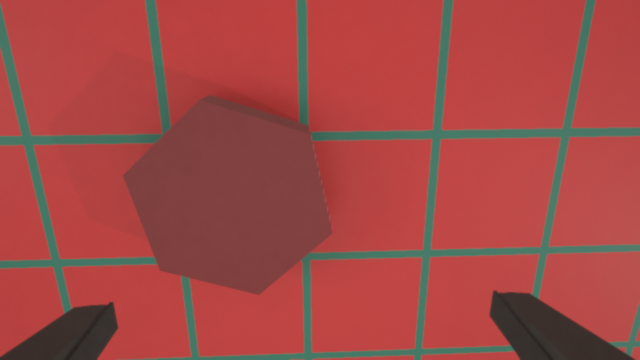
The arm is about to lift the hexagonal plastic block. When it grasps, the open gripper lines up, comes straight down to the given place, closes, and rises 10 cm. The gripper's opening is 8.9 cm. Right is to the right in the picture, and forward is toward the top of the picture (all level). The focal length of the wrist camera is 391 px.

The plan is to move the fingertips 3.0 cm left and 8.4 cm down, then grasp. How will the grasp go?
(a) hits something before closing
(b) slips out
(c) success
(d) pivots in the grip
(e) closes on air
c

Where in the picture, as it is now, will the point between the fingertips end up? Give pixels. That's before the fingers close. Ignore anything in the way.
(236, 192)

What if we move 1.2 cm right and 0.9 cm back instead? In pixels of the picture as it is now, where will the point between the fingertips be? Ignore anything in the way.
(356, 338)

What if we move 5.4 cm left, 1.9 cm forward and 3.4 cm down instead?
(124, 189)
